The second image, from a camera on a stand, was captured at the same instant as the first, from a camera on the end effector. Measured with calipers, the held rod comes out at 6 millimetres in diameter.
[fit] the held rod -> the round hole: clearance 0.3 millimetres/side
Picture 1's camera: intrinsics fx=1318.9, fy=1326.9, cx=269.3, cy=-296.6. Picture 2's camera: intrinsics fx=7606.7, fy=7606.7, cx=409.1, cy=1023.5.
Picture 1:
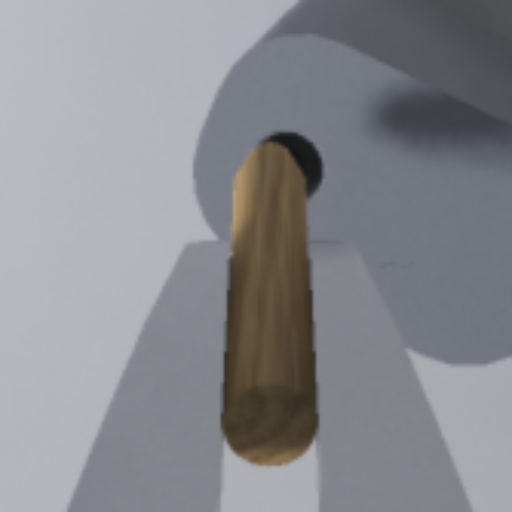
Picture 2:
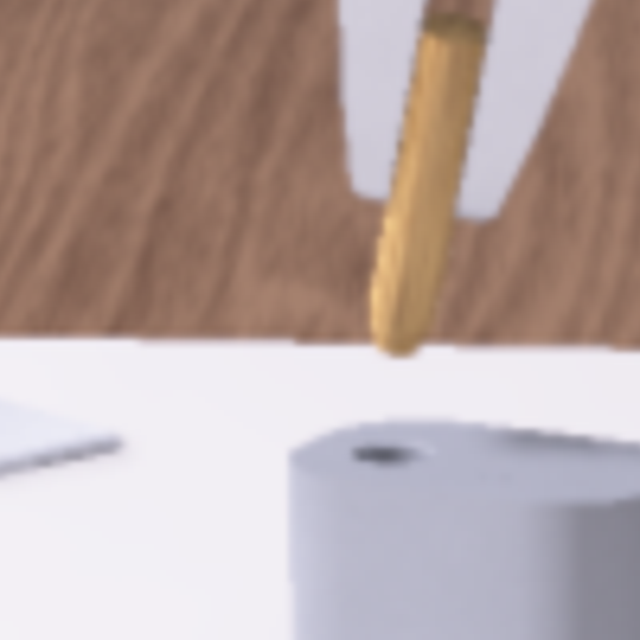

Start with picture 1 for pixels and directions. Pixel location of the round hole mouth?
(288, 168)

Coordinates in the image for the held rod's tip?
(269, 162)

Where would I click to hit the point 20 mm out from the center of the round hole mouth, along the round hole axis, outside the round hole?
(239, 246)

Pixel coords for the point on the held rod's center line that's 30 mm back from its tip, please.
(269, 413)

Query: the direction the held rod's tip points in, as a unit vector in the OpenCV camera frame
[0.00, -0.20, 0.98]

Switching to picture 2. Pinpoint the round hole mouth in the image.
(393, 453)

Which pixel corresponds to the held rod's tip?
(396, 347)

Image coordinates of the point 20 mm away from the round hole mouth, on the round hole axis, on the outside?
(390, 227)

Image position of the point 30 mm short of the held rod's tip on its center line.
(454, 40)

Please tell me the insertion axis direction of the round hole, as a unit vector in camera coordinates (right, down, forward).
[0.01, 0.95, 0.32]

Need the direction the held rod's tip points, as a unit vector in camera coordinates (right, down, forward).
[-0.16, 0.82, 0.55]

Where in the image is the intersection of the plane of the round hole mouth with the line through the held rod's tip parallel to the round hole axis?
(398, 444)

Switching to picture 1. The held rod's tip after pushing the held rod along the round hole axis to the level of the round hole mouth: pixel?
(288, 135)

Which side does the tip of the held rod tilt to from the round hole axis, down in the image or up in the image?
up

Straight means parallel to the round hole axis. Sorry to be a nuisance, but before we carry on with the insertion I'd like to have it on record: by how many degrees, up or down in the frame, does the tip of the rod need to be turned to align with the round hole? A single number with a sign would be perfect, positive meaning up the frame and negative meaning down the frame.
-14°

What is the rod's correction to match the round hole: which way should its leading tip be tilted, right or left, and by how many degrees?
Right, 11 degrees

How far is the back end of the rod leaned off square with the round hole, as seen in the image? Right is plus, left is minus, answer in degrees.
11°

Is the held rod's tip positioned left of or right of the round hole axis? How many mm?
right, 0.1 mm

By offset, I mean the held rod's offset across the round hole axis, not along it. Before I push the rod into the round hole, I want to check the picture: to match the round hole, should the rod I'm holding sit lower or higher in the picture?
lower

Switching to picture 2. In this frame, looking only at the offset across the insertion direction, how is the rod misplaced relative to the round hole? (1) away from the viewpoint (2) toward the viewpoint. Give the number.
1

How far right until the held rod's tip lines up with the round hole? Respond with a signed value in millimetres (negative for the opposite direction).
-0.4
